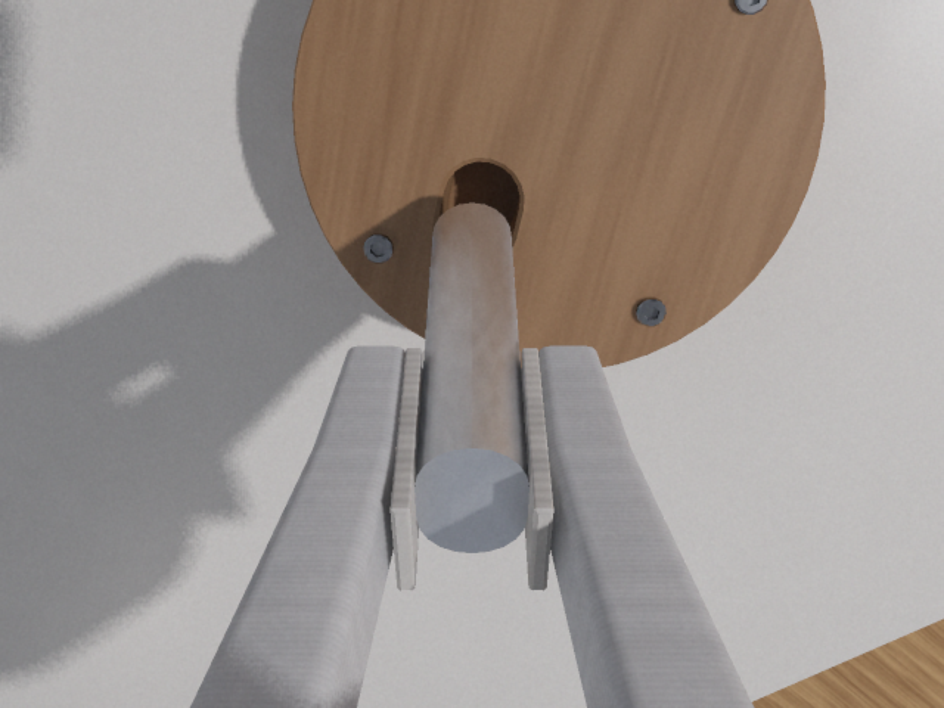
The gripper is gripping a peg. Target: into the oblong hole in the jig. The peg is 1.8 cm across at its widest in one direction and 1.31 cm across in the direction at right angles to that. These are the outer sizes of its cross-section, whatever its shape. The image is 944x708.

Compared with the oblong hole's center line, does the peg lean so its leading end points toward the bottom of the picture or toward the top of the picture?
Up

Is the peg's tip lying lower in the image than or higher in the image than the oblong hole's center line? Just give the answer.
Lower

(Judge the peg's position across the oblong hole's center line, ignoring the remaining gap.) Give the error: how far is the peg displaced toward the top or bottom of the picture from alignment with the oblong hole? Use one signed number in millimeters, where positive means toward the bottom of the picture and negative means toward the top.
+4.2 mm

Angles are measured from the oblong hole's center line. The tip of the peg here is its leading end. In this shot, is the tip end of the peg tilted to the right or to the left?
It's tilted to the left.

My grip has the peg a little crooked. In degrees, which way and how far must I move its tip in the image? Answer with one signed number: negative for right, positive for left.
-4°

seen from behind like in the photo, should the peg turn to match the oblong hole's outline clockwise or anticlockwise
clockwise
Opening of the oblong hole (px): (478, 215)
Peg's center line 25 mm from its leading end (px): (472, 342)
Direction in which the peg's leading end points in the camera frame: [0.00, -0.62, 0.78]
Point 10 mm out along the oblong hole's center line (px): (473, 228)

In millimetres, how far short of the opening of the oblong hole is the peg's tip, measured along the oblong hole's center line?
Can't tell exactly when looking along the axis: about 0 to 11 mm. A side view would help.
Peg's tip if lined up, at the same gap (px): (474, 226)
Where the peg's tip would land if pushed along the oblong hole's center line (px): (475, 238)
